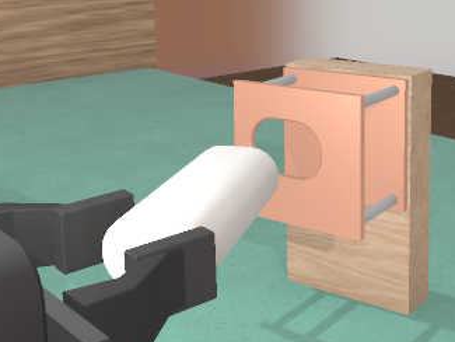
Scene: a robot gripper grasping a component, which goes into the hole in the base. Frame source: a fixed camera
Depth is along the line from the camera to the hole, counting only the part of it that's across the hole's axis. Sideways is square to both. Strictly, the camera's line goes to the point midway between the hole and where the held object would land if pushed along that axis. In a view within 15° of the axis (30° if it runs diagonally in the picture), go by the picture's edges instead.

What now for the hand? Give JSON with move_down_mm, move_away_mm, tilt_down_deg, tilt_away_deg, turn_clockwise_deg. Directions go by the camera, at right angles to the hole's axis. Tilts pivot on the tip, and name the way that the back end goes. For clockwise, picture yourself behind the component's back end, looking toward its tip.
{"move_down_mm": -2.6, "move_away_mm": -9.5, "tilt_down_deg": -8, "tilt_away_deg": 20, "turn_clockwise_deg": 0}
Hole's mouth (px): [284, 149]
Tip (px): [236, 174]
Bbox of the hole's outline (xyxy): [250, 119, 320, 179]
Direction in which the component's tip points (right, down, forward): [0.27, -0.11, 0.96]
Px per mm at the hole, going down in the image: 2.2
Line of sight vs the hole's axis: 36.8°
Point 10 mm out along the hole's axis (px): [272, 154]
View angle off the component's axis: 22.1°
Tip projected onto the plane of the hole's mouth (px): [271, 160]
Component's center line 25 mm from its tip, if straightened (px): [201, 189]
